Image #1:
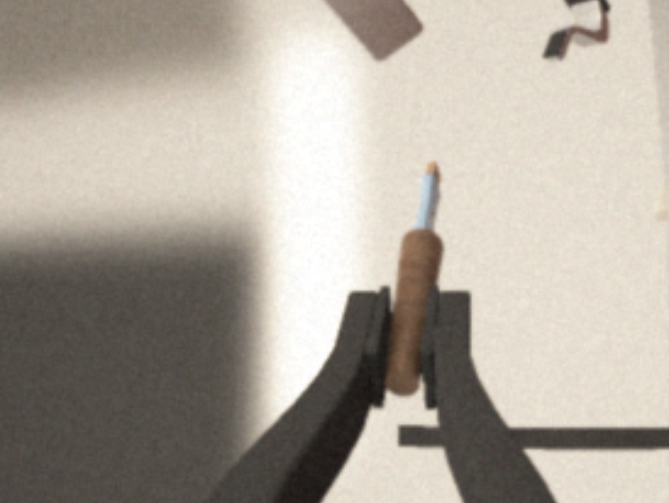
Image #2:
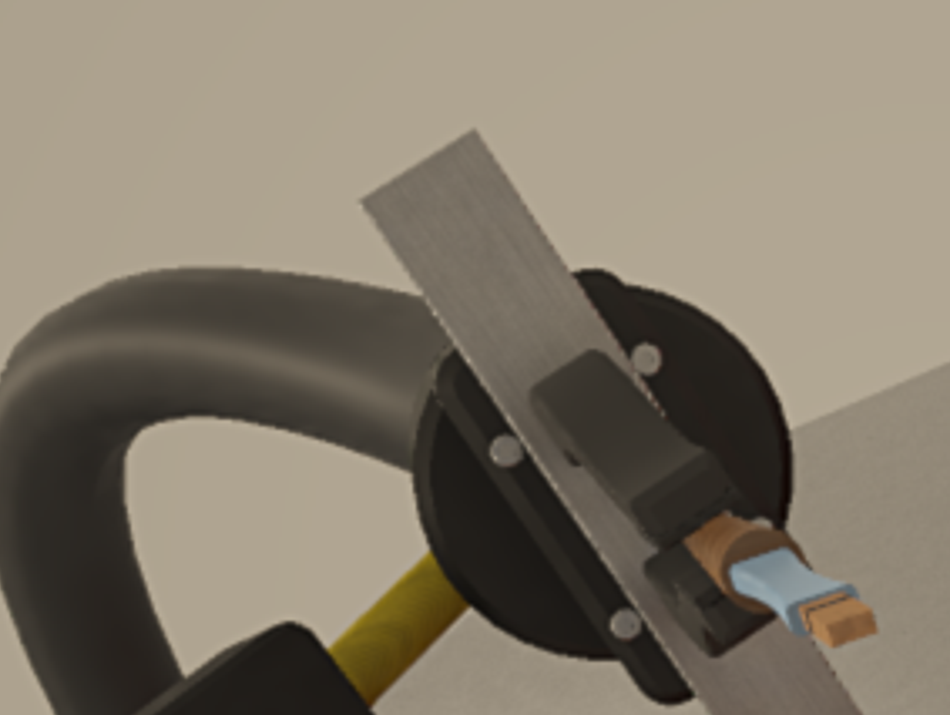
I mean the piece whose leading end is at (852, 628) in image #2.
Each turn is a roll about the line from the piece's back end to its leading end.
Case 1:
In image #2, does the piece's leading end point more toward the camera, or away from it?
Toward

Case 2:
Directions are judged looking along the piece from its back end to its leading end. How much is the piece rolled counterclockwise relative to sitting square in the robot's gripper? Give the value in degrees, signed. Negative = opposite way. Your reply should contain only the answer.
16

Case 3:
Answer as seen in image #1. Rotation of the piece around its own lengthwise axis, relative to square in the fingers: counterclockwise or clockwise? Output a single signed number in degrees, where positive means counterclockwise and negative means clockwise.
16
